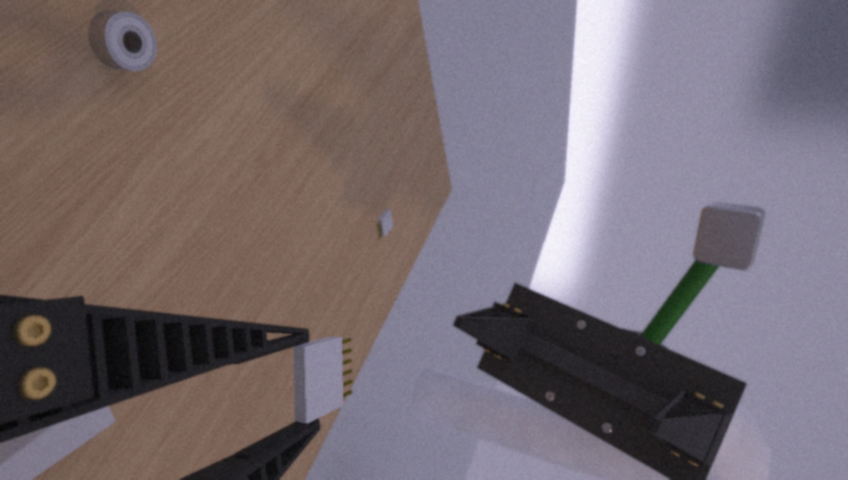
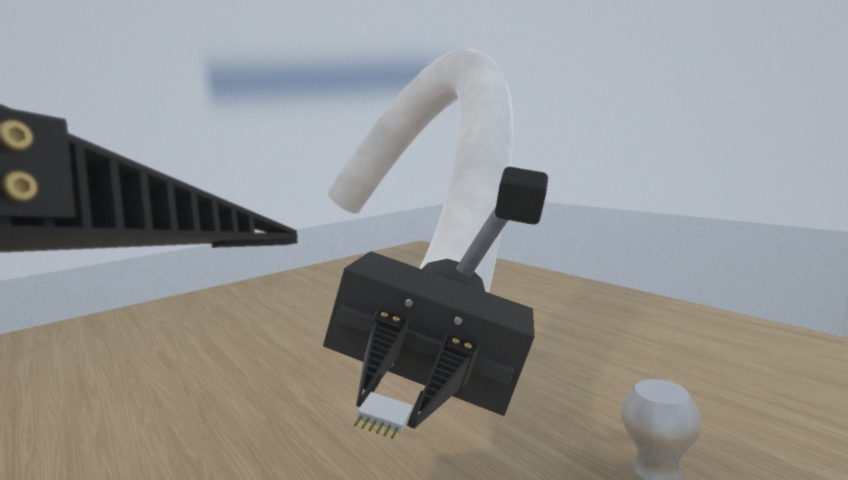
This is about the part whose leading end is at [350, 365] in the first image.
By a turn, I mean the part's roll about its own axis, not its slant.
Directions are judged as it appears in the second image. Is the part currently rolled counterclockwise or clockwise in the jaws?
Counterclockwise
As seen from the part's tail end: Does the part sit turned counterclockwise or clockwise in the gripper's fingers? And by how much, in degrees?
Clockwise, 6 degrees
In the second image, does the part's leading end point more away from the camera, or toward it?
Toward
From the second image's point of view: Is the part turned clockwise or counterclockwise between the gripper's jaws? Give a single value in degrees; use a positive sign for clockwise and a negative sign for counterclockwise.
-6
